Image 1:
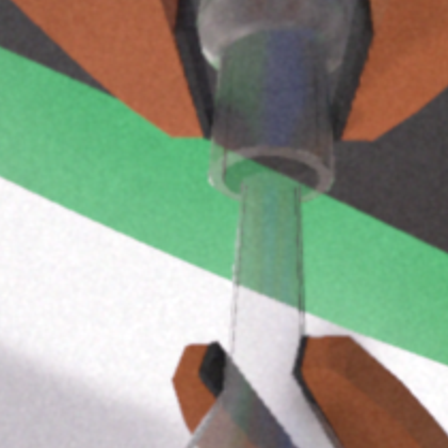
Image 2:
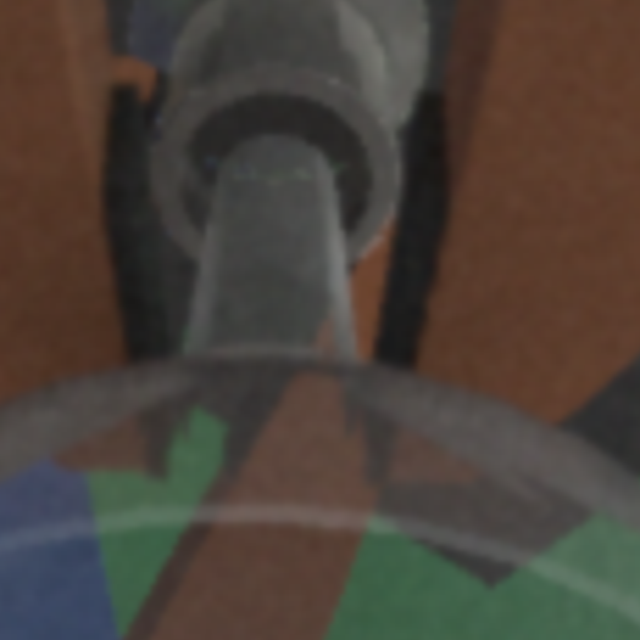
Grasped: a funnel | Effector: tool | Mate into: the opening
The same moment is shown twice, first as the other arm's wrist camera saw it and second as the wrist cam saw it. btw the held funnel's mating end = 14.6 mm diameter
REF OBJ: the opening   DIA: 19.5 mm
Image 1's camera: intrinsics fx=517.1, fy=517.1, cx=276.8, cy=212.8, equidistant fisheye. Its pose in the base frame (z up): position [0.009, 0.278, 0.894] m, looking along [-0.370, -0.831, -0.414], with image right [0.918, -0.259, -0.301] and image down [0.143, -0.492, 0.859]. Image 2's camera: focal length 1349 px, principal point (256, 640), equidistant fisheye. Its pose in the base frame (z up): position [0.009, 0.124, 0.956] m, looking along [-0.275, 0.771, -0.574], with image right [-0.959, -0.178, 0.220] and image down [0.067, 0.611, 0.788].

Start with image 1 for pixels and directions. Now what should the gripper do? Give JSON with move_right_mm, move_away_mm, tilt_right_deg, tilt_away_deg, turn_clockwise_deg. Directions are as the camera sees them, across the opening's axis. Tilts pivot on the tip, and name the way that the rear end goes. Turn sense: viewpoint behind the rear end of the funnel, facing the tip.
{"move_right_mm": 0.0, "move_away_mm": 0.0, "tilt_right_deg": 0, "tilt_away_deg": 0, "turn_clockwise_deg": 0}
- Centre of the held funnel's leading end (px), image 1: (270, 185)
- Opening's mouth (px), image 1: (271, 180)
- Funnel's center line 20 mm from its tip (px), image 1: (268, 283)
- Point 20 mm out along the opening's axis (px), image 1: (268, 276)
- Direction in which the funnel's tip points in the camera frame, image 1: [0.02, -0.91, 0.41]
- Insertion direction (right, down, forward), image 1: [0.02, -0.91, 0.41]
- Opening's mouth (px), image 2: (275, 182)
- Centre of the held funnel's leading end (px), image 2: (275, 187)
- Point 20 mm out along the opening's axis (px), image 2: (272, 281)
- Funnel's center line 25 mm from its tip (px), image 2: (271, 318)
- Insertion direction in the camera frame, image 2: [0.02, -0.71, 0.71]
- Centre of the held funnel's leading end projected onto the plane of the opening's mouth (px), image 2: (275, 182)
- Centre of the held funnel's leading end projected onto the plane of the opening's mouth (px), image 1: (271, 180)
